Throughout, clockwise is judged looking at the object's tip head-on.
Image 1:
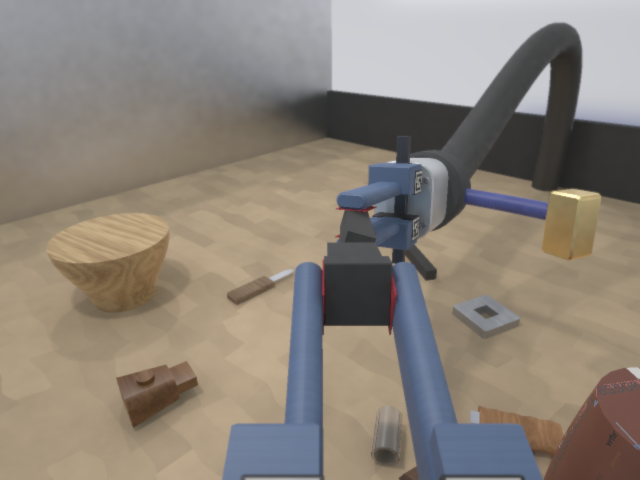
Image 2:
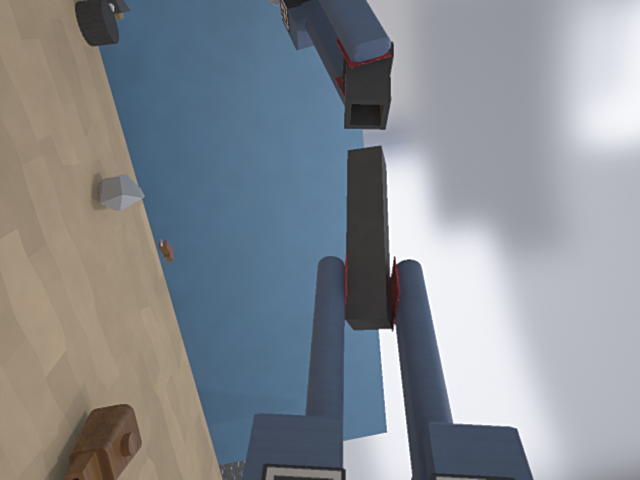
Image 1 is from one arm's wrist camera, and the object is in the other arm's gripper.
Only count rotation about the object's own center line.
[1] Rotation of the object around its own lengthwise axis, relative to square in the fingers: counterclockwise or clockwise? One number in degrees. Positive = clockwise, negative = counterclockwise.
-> 15
